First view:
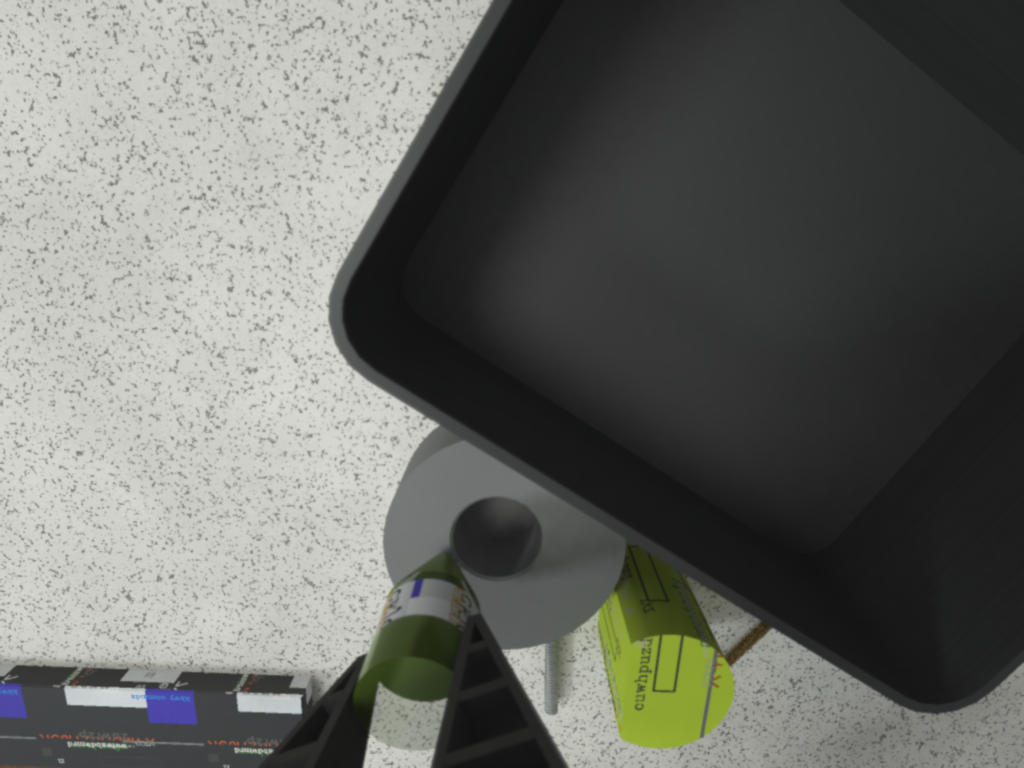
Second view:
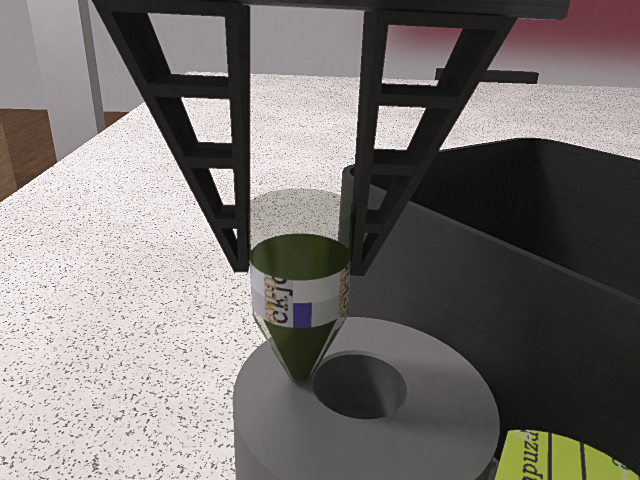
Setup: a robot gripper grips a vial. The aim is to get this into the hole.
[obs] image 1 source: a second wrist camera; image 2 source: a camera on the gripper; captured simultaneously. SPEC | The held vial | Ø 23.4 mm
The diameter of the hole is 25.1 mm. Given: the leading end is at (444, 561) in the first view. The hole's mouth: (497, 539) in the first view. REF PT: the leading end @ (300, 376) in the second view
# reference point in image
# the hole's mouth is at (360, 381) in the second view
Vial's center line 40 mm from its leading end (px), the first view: (419, 672)
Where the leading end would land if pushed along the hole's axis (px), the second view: (300, 380)

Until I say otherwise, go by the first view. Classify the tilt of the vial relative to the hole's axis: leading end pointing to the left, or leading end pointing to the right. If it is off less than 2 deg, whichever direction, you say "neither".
neither
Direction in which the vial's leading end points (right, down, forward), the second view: [-0.02, 0.90, 0.44]

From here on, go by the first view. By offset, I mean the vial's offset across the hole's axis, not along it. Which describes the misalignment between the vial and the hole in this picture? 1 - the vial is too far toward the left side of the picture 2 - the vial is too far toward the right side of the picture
1

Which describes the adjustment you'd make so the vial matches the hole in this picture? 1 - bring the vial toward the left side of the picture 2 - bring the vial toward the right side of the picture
2
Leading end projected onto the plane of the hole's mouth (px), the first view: (444, 558)

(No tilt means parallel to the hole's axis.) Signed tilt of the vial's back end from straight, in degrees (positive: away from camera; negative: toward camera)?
+2°

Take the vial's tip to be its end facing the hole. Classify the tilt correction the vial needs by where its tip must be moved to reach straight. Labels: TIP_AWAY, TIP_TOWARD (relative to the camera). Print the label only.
TIP_AWAY
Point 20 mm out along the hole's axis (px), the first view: (495, 582)

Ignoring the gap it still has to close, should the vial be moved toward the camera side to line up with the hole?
Yes

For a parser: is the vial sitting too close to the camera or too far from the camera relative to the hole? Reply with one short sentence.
It is too far from the camera.
